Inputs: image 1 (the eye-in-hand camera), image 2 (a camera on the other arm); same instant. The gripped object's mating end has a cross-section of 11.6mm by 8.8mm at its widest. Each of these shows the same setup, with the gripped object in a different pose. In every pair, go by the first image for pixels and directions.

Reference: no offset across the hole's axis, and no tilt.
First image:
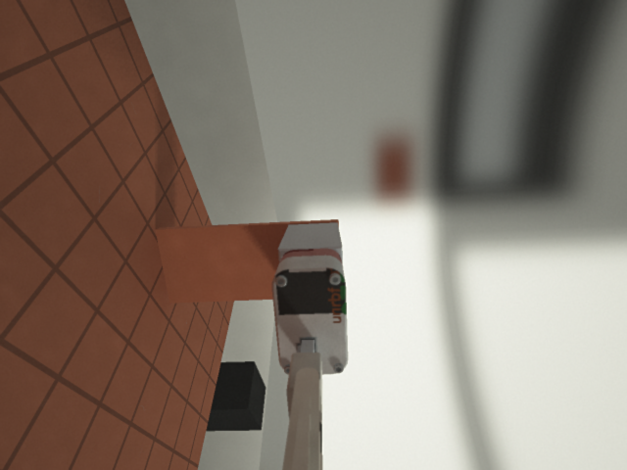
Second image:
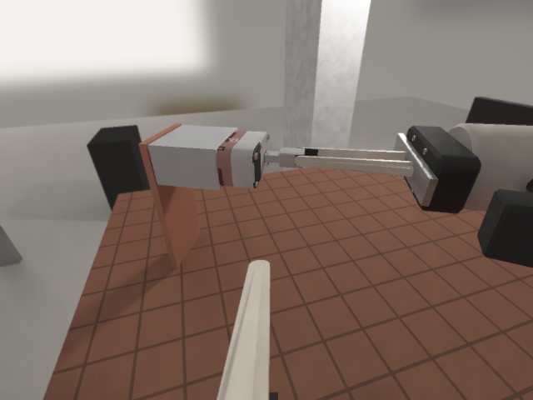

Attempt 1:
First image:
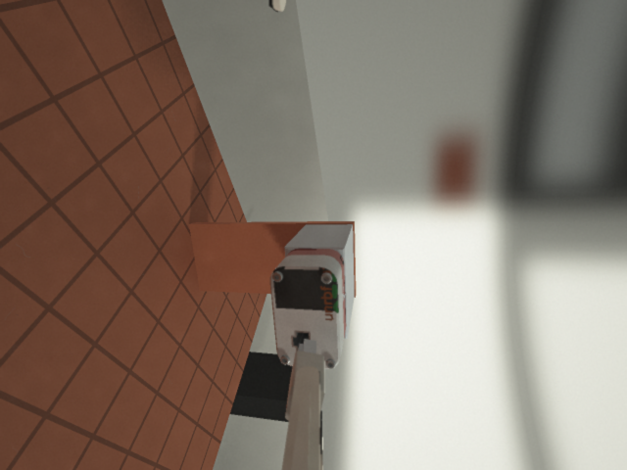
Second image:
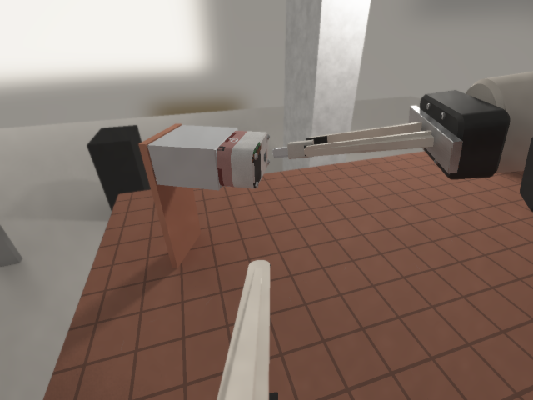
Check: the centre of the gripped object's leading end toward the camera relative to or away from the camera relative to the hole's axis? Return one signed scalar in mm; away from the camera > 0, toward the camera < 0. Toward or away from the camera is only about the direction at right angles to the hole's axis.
-4

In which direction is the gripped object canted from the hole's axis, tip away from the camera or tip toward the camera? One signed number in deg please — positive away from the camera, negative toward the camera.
3

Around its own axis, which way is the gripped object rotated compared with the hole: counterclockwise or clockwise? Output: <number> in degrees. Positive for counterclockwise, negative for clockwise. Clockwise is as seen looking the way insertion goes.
-13
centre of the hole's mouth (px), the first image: (303, 342)
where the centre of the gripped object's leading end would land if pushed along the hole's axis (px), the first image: (312, 338)
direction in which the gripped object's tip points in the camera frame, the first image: [0.04, -0.27, 0.96]

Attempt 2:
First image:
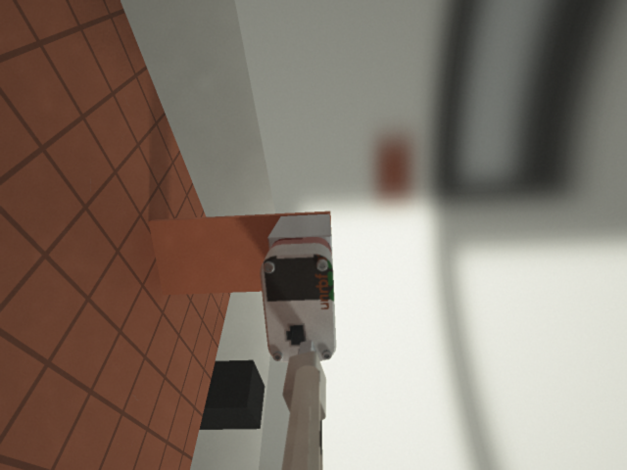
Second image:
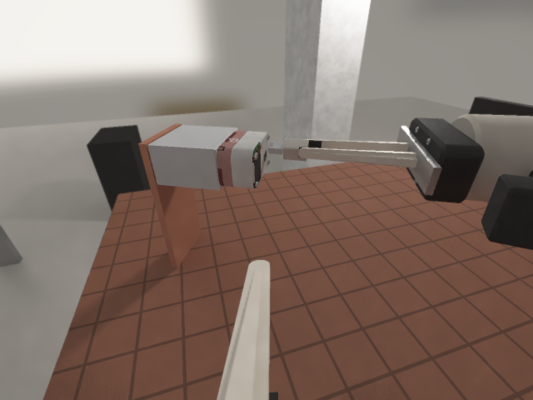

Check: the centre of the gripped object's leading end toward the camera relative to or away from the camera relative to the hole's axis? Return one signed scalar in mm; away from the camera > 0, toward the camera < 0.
6

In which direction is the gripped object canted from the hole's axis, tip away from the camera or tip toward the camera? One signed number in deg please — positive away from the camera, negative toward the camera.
1

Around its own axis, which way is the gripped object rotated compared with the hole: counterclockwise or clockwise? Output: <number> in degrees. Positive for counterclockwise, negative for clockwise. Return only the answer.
15
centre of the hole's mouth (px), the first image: (297, 335)
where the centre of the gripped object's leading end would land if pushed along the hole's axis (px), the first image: (309, 346)
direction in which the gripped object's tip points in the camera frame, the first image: [0.05, -0.25, 0.97]

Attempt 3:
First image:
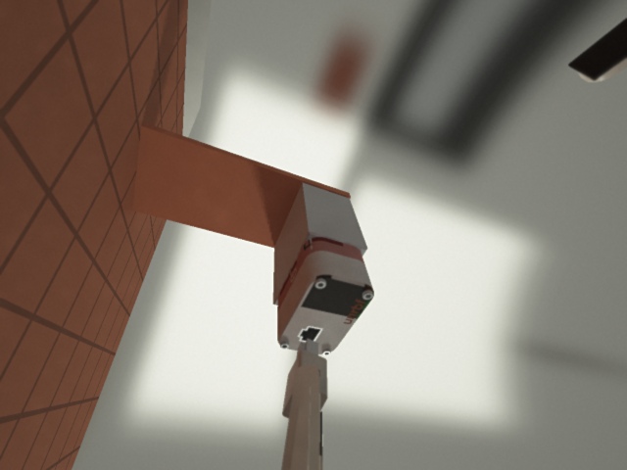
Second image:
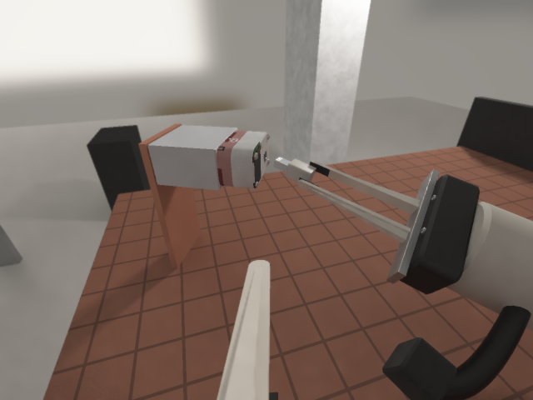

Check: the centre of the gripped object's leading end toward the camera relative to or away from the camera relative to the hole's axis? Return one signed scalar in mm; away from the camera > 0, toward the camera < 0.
-4

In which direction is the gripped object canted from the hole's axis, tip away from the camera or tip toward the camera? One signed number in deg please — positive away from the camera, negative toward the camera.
21

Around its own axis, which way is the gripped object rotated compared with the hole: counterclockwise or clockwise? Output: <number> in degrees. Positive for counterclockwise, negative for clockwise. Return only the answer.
-2
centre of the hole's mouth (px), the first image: (310, 334)
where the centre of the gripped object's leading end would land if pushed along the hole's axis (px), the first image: (307, 330)
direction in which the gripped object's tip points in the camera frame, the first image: [0.04, -0.27, 0.96]

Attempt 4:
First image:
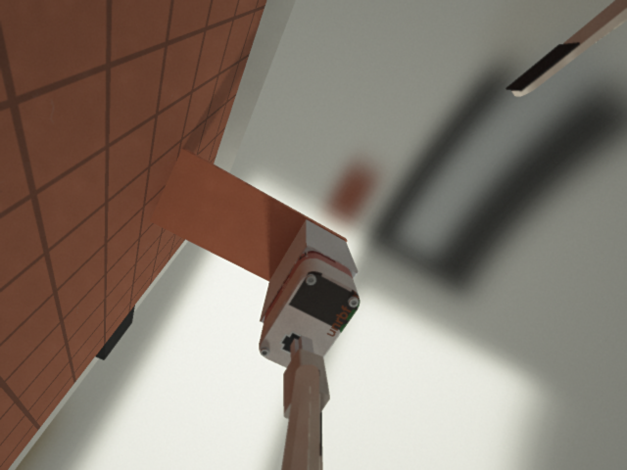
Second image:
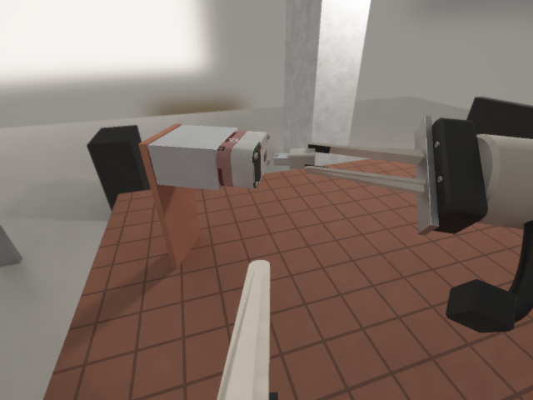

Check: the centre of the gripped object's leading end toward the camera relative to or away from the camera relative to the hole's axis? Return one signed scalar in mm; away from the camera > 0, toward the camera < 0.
-7

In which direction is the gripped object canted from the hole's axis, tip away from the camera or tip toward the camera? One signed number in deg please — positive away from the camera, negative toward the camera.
-2

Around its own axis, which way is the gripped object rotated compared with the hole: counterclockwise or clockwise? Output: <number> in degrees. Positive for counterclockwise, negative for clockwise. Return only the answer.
3
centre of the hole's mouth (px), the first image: (292, 343)
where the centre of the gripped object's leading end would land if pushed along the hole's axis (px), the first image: (301, 333)
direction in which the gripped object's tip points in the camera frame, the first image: [-0.09, -0.34, 0.94]
